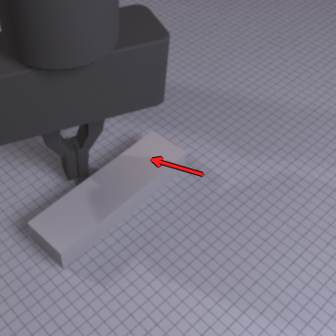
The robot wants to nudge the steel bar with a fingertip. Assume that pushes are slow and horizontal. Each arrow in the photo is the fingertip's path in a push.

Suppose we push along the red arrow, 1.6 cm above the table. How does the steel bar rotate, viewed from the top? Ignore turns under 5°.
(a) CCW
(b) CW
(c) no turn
a

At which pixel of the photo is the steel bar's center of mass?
(112, 193)

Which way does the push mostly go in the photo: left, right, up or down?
left

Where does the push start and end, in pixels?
From (201, 174) to (152, 159)
